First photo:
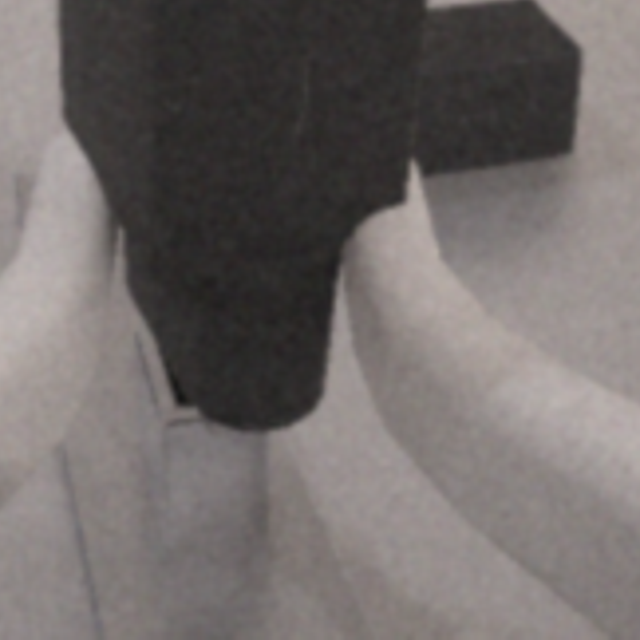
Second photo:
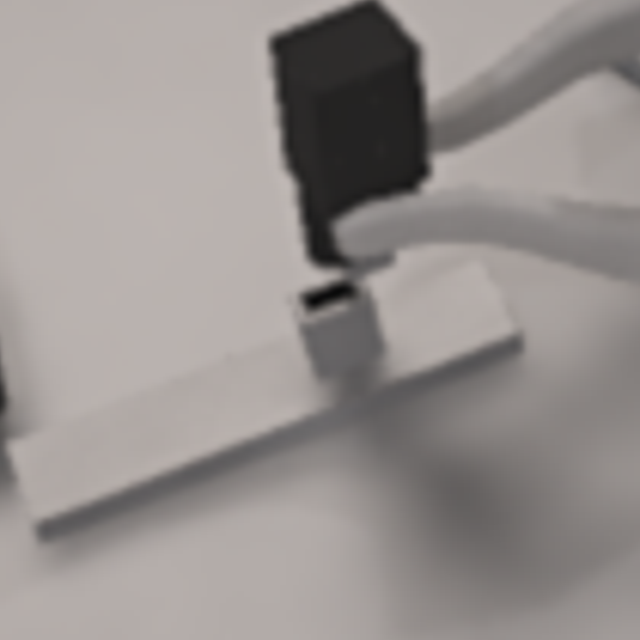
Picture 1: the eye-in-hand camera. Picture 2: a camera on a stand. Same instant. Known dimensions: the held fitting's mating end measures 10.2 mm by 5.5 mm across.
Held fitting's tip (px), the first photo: (218, 391)
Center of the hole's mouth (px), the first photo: (199, 367)
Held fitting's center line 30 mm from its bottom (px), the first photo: (225, 118)
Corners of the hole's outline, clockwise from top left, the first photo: (152, 336), (221, 328), (250, 400), (176, 410)
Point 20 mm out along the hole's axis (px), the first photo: (197, 192)
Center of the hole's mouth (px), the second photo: (330, 294)
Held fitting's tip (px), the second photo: (367, 265)
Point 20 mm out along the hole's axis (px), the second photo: (309, 225)
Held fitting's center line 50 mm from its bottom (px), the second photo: (348, 76)
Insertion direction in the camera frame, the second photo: [0.05, 0.73, 0.69]
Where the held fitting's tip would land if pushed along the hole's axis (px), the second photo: (371, 279)
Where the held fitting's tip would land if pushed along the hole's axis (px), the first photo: (218, 425)

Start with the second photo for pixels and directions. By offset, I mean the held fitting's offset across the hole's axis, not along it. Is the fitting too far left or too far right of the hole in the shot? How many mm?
Right, 8 mm

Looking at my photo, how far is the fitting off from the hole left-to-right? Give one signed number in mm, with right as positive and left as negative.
+8 mm

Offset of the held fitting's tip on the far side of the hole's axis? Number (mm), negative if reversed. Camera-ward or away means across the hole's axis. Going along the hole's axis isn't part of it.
1

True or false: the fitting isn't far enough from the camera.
False

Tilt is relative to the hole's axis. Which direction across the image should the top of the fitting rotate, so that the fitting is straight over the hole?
Left

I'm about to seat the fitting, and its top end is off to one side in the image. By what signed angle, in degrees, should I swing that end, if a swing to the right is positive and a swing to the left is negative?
-7°

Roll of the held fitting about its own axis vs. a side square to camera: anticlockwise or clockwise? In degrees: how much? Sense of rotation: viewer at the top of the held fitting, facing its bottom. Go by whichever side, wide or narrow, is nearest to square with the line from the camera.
Unclear from this view: somewhere between 8° clockwise and 30° anticlockwise. A closer look or another angle would help.

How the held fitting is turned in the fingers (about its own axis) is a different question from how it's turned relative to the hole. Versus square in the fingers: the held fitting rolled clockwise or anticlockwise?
Anticlockwise

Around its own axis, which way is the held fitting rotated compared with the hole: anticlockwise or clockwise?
Anticlockwise

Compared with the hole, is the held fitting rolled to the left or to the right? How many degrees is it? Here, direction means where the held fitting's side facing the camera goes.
Right, 10°

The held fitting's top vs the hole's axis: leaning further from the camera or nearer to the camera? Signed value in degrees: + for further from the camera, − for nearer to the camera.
0
